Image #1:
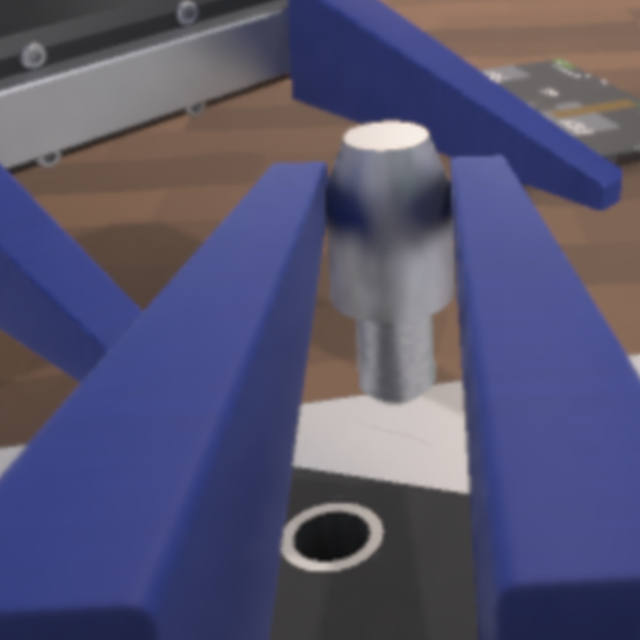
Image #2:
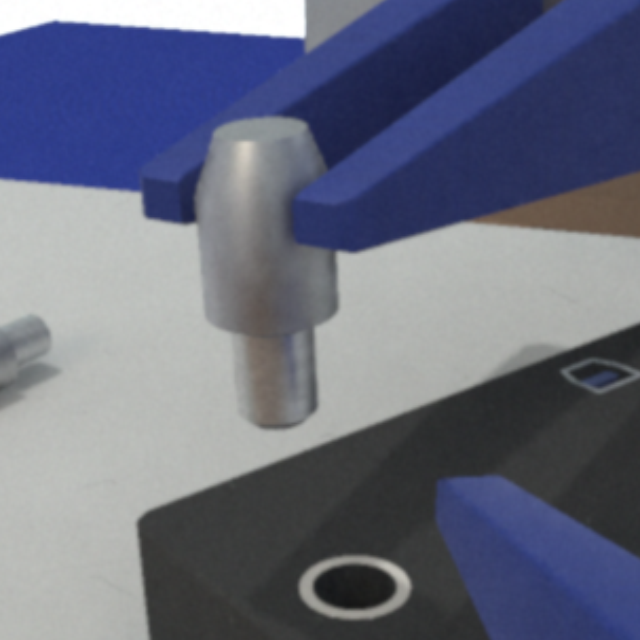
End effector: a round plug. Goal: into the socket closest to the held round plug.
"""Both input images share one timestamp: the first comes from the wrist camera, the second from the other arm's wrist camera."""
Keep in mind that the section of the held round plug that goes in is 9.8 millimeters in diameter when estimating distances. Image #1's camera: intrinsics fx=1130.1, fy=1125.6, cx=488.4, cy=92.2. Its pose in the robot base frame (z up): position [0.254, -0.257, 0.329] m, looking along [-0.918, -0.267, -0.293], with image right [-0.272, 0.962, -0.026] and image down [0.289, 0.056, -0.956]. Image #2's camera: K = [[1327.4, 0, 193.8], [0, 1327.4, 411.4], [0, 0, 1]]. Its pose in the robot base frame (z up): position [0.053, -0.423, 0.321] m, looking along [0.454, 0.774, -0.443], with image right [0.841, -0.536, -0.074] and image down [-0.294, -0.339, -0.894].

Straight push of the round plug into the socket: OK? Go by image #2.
No. Move the round plug 8.5 mm right and 5.0 mm toward the camera. Then push it straight in.
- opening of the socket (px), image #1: (331, 536)
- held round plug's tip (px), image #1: (397, 390)
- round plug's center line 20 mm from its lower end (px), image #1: (391, 249)
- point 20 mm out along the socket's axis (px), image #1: (321, 406)
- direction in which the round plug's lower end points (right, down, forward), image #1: [0.02, 0.96, 0.29]
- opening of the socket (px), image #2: (354, 586)
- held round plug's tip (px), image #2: (278, 417)
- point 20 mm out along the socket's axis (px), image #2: (351, 443)
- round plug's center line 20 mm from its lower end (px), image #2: (268, 260)
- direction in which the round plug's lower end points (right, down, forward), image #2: [0.08, 0.90, 0.44]
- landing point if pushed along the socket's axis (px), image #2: (285, 566)
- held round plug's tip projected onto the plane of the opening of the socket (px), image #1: (405, 527)

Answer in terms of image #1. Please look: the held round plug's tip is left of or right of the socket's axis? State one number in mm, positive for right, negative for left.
9.8

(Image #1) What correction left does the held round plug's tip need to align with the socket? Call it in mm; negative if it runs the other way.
9.8

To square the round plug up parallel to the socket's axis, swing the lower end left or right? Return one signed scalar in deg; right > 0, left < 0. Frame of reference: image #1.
1
